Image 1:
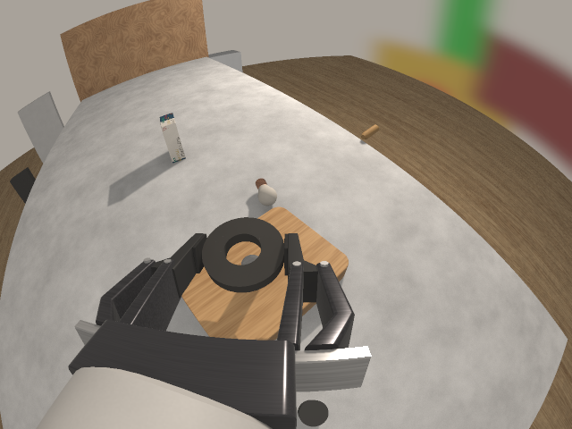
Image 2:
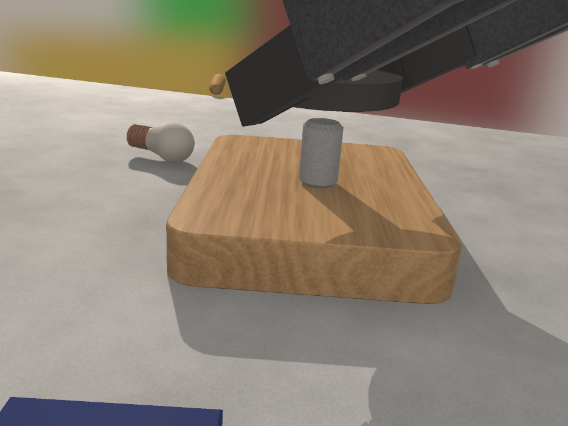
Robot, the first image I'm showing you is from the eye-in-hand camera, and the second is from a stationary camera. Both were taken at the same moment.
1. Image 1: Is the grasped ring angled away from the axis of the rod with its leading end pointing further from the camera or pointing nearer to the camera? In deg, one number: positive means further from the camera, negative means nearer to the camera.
0

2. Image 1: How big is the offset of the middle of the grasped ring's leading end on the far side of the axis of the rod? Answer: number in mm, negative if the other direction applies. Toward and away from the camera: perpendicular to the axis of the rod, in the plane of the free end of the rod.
0

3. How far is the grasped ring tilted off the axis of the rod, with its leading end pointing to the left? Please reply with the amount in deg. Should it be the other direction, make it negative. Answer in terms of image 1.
0

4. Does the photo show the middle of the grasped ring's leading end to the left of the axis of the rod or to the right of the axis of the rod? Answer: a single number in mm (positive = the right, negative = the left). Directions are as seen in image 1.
-4

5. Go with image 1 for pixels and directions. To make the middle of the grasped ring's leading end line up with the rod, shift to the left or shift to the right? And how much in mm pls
right, 4 mm
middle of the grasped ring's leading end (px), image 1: (244, 256)
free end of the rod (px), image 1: (251, 262)
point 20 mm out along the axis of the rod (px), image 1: (248, 247)
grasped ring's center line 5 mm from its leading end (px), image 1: (243, 252)
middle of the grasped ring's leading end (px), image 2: (323, 96)
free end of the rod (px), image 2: (323, 121)
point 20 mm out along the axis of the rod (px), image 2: (328, 73)
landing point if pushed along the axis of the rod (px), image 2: (320, 123)
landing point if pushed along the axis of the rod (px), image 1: (246, 263)
